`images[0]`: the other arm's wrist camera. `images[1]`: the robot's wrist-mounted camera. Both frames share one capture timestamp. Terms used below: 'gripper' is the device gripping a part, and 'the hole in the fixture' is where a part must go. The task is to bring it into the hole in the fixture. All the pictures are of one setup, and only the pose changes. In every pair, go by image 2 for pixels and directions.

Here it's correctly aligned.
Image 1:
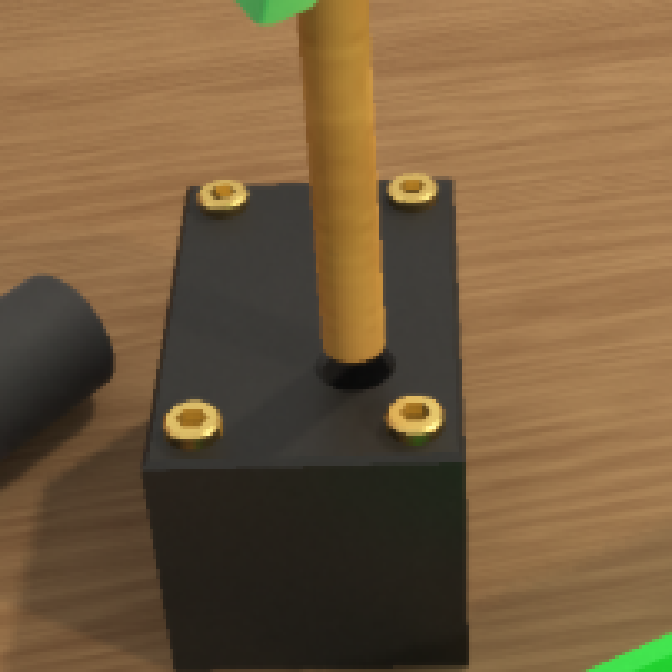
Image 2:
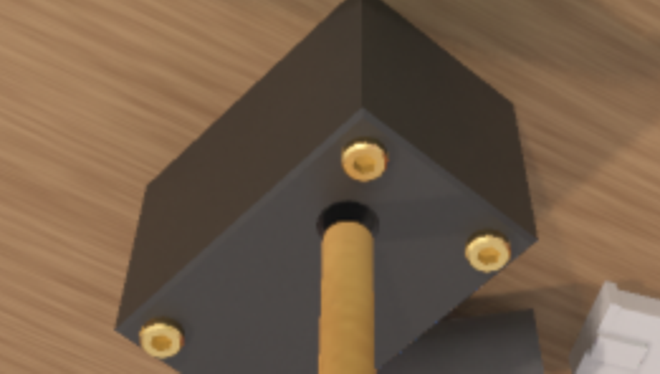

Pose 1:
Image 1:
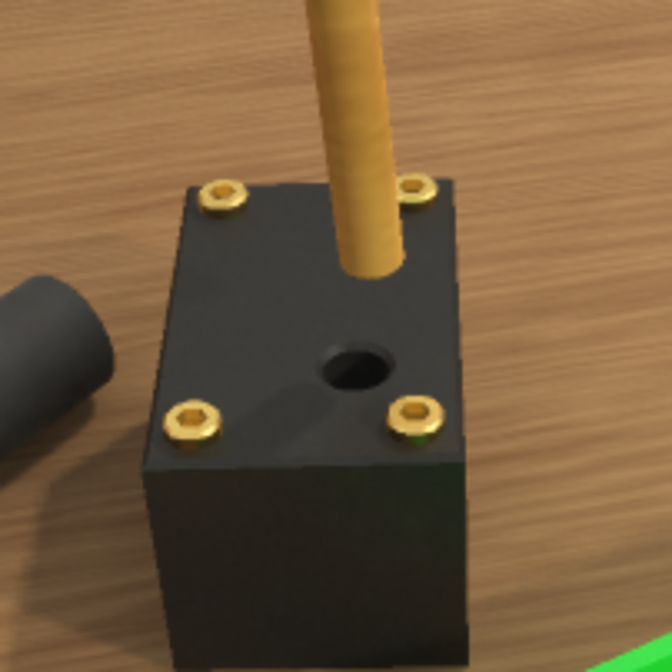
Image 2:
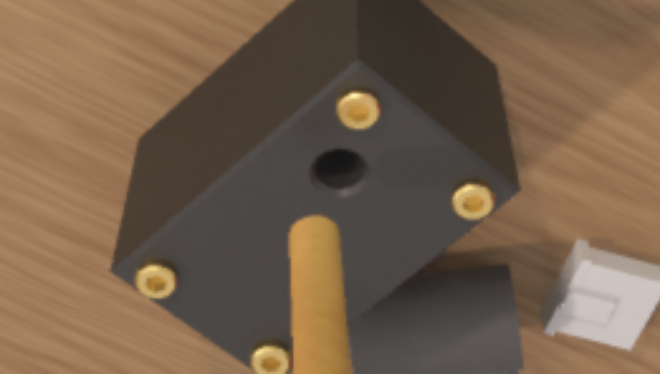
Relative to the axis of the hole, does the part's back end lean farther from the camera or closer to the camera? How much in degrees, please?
farther, 1°
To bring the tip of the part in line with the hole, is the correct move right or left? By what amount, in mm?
right, 3.8 mm
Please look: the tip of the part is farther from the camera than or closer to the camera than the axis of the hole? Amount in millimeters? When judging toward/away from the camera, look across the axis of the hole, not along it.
farther, 0.3 mm
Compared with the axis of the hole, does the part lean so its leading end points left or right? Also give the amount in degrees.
left, 3°
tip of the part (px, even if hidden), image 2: (314, 230)
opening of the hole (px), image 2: (340, 172)

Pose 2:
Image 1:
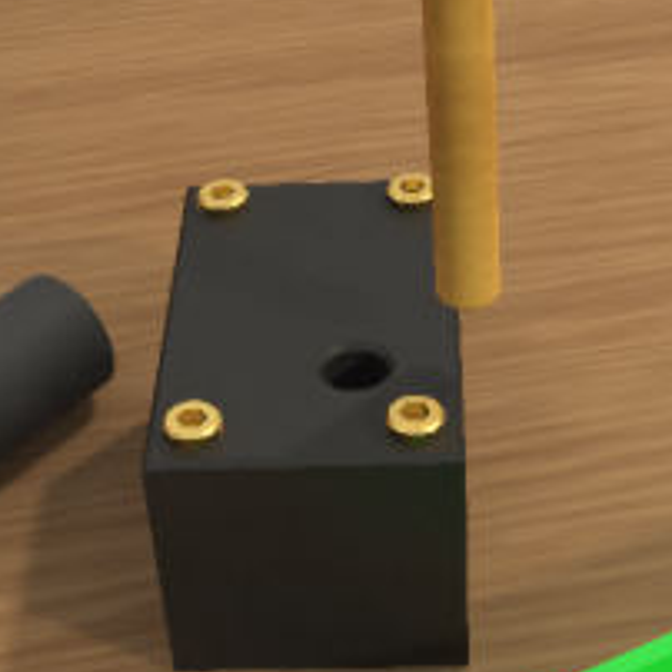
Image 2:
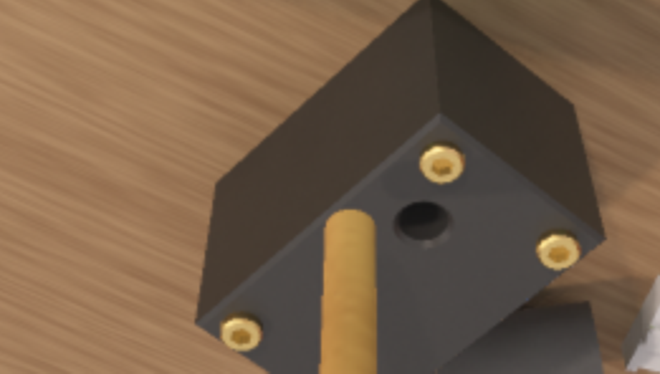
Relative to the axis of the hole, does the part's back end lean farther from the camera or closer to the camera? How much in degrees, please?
farther, 2°
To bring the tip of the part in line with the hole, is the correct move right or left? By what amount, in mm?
right, 10.9 mm
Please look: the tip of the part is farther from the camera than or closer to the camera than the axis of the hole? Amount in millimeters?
closer, 7.9 mm
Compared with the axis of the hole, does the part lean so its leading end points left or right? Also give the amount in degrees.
0°
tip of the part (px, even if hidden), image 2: (350, 223)
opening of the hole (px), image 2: (423, 225)

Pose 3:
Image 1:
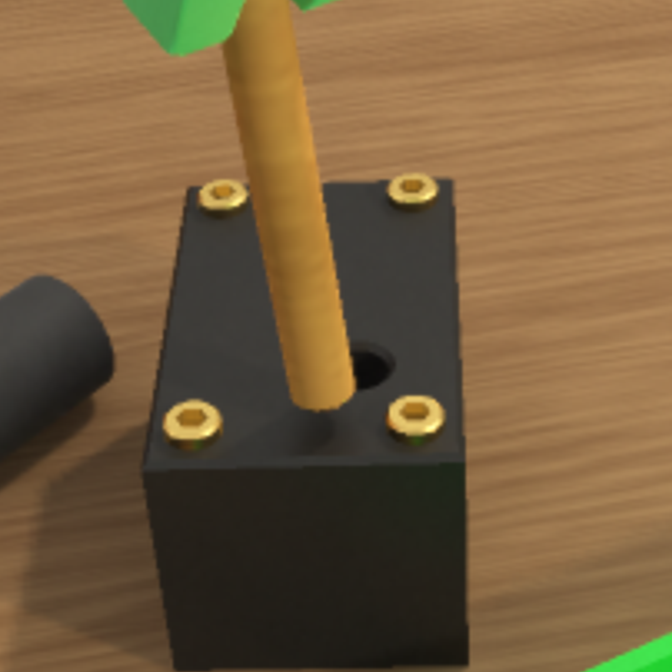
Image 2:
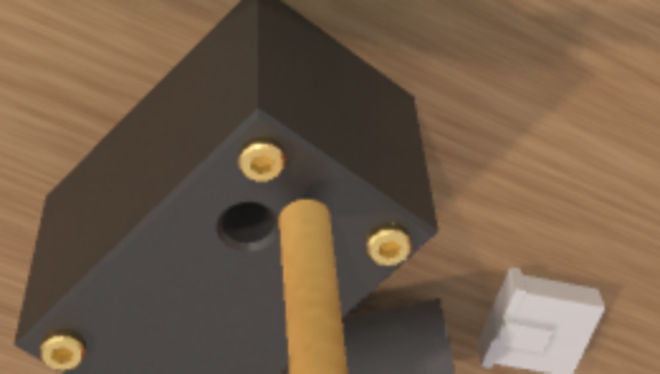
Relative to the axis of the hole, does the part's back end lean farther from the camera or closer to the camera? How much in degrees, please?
farther, 5°
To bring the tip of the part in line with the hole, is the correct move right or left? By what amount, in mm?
left, 8.2 mm
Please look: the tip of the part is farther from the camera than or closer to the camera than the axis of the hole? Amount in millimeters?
closer, 4.3 mm
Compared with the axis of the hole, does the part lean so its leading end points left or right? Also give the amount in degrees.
left, 2°
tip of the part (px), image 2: (304, 213)
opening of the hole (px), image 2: (248, 226)

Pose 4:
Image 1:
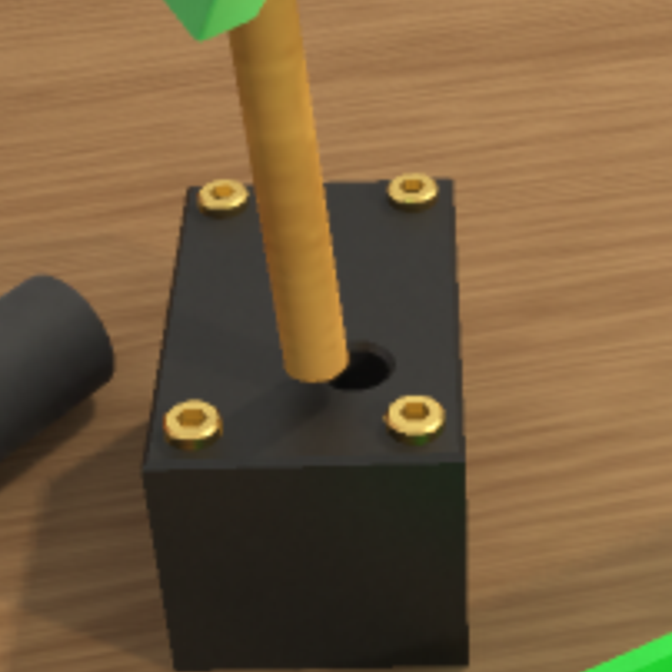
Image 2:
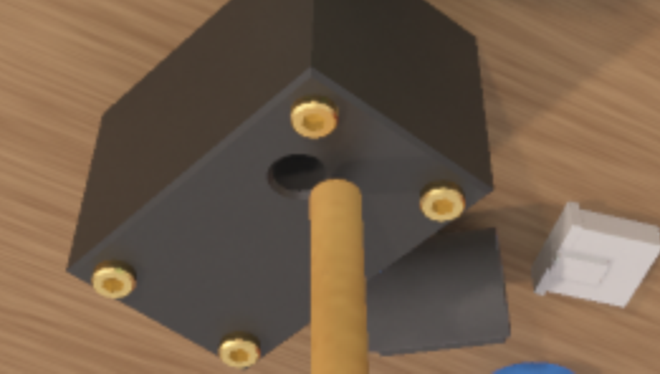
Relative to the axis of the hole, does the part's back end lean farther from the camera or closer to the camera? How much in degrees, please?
farther, 3°
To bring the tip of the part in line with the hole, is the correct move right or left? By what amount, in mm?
left, 5.3 mm
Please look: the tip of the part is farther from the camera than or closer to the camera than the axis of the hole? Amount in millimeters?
farther, 0.1 mm
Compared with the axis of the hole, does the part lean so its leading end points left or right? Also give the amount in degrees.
left, 2°
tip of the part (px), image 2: (335, 191)
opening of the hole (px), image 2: (299, 177)

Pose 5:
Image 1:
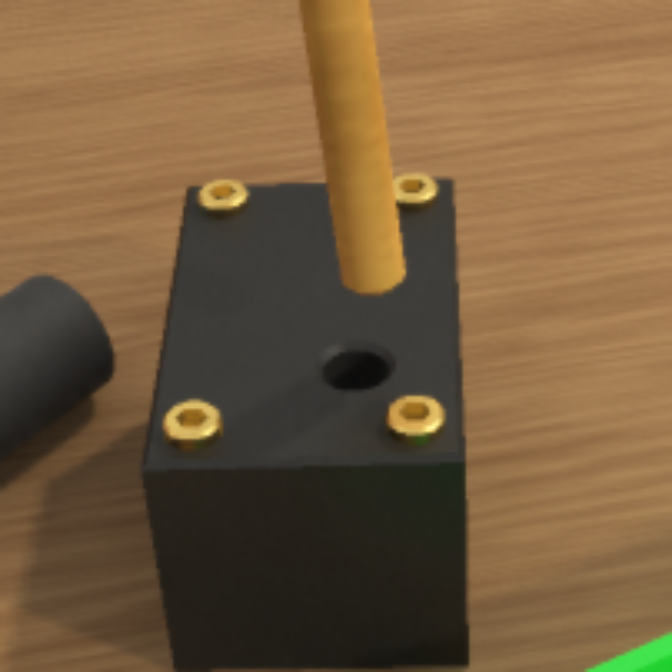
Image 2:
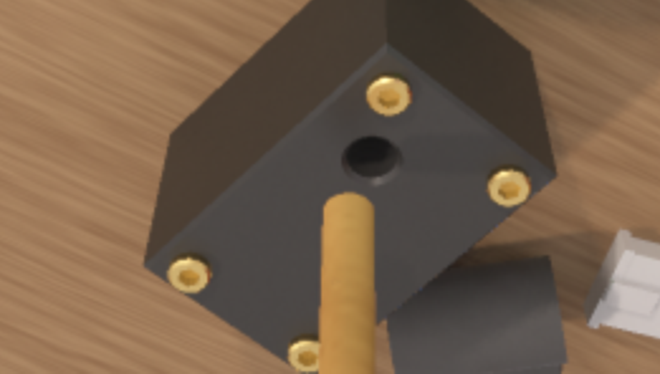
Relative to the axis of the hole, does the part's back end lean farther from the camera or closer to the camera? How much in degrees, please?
farther, 7°
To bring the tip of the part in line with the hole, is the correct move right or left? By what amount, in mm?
right, 3.5 mm
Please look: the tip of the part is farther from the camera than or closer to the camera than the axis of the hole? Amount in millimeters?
closer, 0.2 mm
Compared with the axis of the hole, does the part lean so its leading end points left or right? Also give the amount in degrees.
0°
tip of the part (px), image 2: (348, 206)
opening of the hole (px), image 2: (372, 160)
